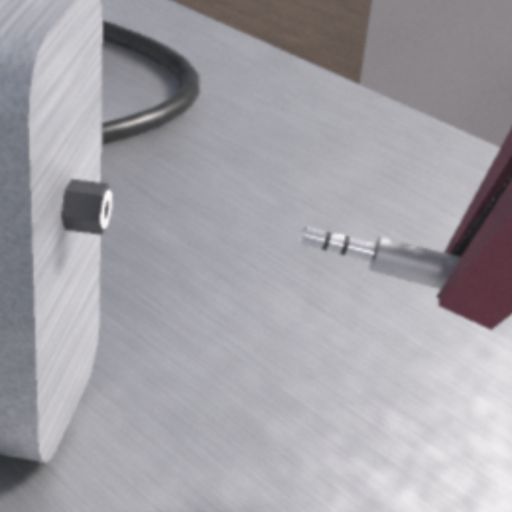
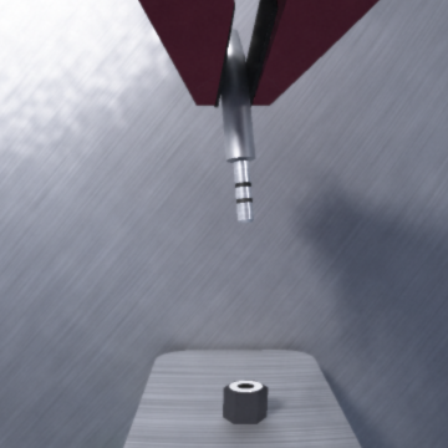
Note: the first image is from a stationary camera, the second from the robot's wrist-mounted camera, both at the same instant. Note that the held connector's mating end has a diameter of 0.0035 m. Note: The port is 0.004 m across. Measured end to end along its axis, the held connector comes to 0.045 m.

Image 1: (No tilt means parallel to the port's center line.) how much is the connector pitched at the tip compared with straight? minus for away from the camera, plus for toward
+9°

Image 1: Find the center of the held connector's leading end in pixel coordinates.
[301, 234]

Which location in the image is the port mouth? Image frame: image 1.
[106, 209]

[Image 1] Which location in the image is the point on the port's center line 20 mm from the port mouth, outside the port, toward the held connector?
[208, 222]

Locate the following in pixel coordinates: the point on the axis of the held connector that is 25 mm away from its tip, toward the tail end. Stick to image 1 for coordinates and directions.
[433, 268]

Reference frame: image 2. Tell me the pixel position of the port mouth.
[245, 386]

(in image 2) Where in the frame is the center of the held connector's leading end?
[246, 222]

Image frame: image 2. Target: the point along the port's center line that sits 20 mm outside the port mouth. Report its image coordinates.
[247, 301]

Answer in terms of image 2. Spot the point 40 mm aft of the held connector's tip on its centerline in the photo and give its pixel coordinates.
[230, 50]

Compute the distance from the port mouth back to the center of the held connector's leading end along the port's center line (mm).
37.6 mm

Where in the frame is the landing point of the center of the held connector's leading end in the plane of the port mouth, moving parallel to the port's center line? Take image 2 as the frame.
[243, 386]

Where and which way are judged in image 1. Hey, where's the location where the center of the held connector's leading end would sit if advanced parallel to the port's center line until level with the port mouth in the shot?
[106, 209]
